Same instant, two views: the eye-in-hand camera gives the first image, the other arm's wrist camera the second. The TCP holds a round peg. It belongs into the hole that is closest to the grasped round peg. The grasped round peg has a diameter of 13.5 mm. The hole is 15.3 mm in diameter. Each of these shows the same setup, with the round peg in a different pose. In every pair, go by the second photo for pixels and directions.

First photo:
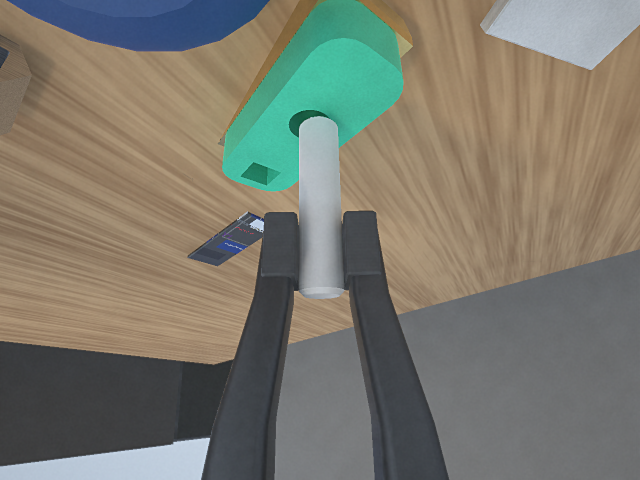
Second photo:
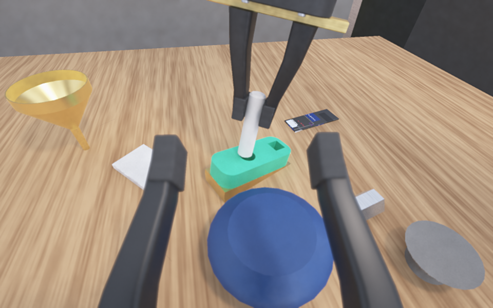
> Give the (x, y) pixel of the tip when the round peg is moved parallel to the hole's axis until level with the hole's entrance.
(244, 155)

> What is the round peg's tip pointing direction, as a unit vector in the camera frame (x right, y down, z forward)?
[-0.19, 0.81, 0.56]

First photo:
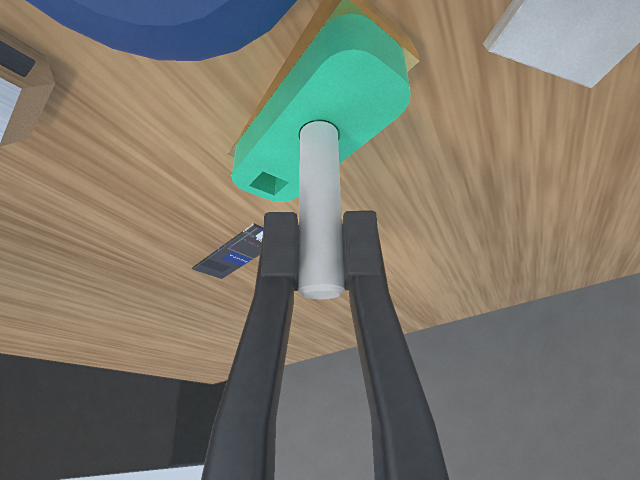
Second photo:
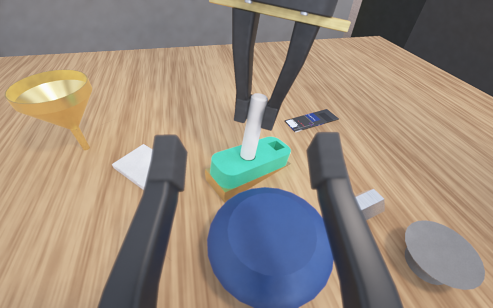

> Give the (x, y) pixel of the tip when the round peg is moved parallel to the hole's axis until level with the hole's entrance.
(247, 157)

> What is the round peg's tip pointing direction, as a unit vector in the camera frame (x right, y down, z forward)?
[-0.17, 0.81, 0.56]
